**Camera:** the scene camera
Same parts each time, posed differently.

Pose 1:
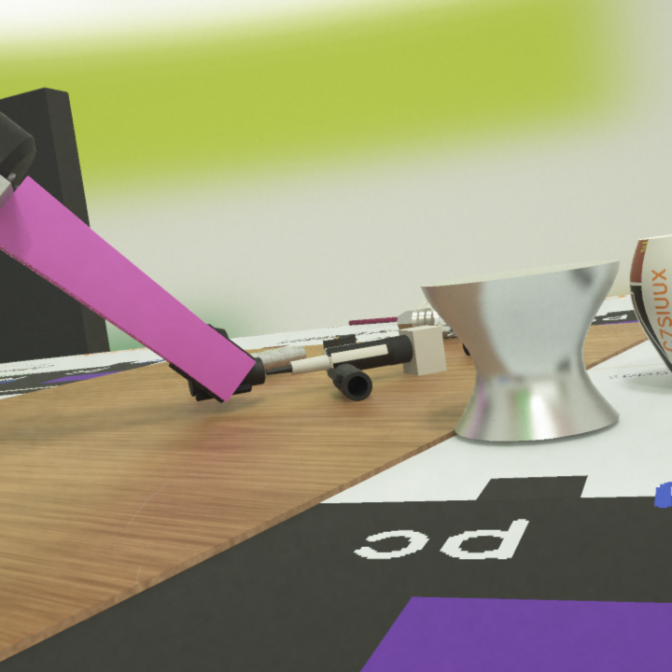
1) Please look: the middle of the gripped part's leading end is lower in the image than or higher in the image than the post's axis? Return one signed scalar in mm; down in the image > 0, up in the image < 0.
-1
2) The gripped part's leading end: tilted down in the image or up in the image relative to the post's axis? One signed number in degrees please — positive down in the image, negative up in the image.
0
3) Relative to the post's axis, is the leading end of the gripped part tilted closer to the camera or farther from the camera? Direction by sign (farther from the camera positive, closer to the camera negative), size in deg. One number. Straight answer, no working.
0
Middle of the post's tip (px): (266, 372)
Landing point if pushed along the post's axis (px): (265, 369)
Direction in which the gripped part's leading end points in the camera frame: [0.94, -0.16, 0.29]
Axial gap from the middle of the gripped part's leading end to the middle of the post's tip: 2 mm

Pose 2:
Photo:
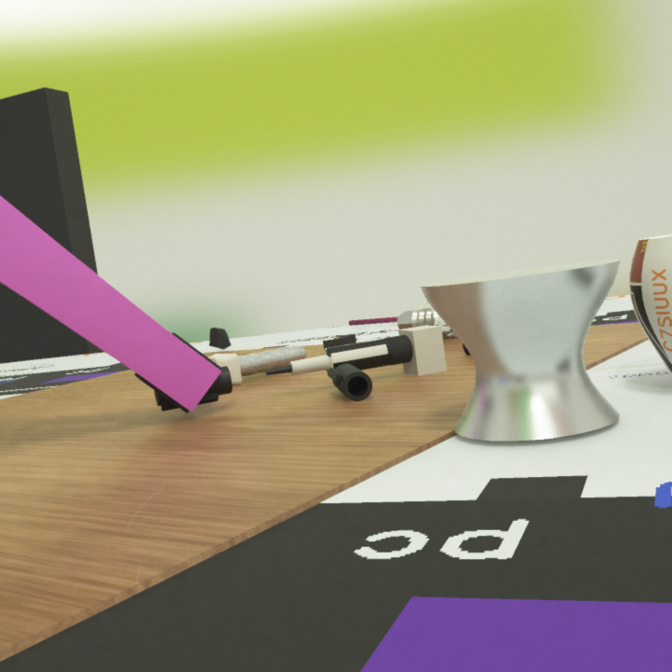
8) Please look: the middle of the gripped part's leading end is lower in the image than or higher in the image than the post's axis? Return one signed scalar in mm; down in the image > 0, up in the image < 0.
0
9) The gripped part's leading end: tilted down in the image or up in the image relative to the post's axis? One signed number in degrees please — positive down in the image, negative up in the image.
0
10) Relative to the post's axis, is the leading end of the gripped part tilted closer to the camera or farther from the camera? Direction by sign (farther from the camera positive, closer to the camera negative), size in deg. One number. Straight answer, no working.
0
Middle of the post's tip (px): (266, 372)
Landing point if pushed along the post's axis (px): (266, 372)
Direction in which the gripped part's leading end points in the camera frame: [0.94, -0.16, 0.29]
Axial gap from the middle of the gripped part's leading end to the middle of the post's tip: 16 mm

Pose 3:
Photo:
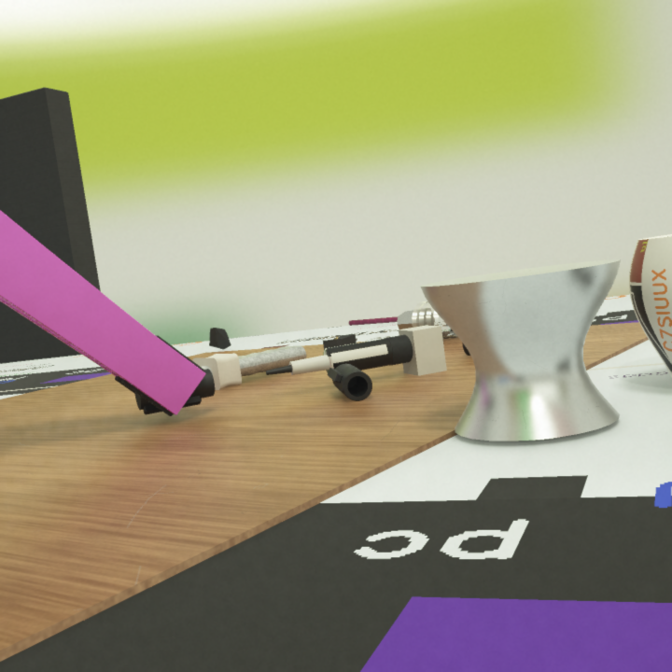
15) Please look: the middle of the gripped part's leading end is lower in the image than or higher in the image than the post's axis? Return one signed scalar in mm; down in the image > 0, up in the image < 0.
0
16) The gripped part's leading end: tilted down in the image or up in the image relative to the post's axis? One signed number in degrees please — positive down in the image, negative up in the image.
-1
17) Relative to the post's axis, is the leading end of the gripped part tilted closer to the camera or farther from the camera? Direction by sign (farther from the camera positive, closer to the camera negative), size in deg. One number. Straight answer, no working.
5
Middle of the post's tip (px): (266, 372)
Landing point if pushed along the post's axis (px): (266, 372)
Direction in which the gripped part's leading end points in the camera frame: [0.91, -0.16, 0.38]
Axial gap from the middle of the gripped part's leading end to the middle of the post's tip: 24 mm

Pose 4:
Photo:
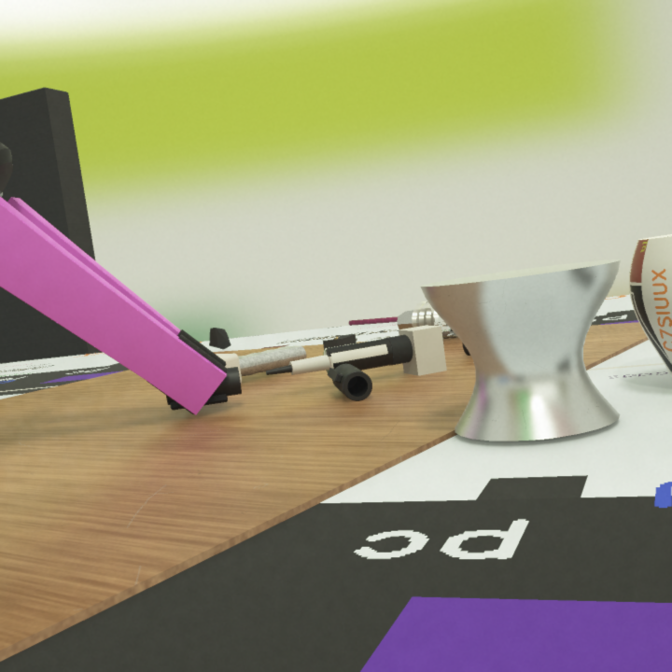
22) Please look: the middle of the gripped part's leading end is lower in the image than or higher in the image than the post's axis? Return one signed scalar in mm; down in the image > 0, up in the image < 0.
1
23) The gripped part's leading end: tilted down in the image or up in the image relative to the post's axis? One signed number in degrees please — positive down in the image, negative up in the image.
1
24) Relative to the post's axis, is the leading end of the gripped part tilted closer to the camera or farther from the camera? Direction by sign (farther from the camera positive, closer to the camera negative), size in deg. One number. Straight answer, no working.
-10
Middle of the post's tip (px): (266, 372)
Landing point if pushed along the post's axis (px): (267, 375)
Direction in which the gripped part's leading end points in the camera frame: [0.98, -0.14, 0.13]
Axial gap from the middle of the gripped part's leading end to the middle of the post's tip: 12 mm

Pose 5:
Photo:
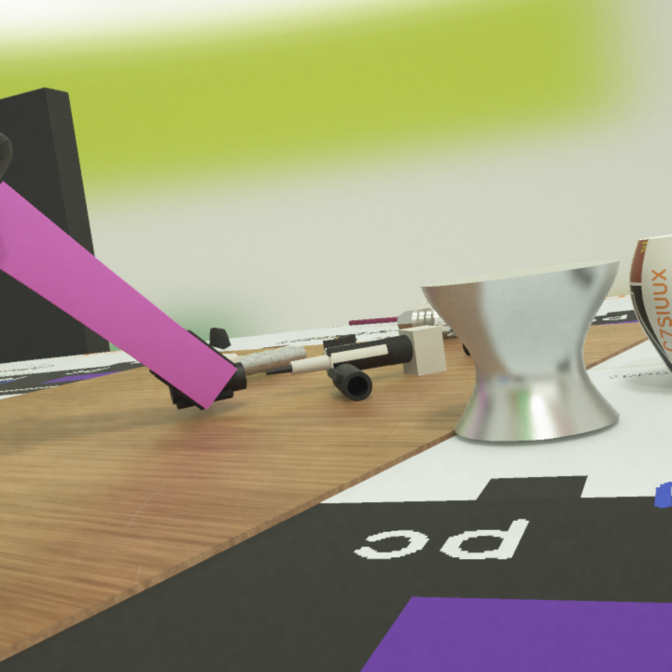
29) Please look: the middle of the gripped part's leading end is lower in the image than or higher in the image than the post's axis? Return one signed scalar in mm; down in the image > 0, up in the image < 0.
-1
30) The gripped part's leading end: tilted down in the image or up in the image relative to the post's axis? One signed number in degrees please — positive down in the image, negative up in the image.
-2
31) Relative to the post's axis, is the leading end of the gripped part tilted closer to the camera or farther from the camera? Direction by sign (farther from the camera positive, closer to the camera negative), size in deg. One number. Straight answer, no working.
-2
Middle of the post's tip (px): (266, 372)
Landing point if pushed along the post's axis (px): (267, 371)
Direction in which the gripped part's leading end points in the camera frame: [0.94, -0.20, 0.27]
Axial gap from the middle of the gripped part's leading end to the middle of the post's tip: 10 mm

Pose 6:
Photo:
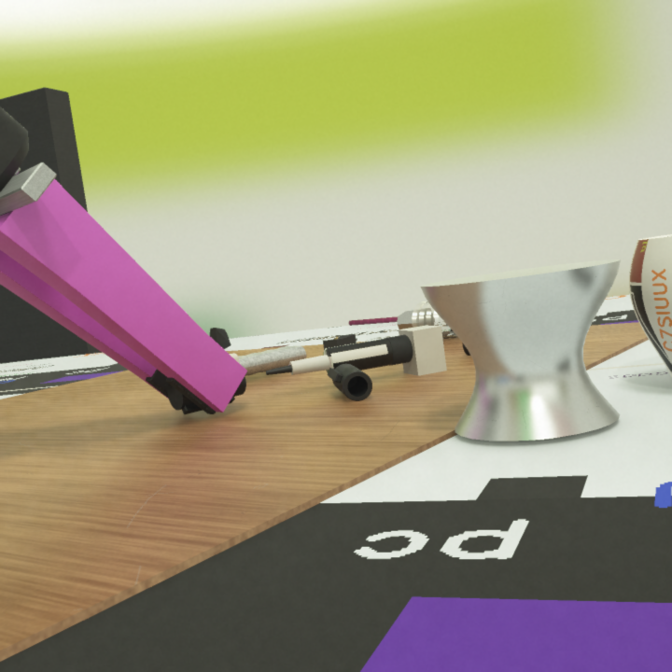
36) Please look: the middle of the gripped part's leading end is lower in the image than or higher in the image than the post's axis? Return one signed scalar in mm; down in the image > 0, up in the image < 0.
1
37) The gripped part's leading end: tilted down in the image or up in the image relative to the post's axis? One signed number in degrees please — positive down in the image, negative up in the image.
-2
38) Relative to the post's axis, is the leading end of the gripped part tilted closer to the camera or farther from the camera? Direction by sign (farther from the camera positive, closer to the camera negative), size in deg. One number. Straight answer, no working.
22
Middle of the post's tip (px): (266, 372)
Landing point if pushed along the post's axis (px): (266, 376)
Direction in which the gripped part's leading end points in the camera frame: [0.76, -0.16, 0.63]
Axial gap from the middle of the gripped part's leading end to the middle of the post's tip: 12 mm
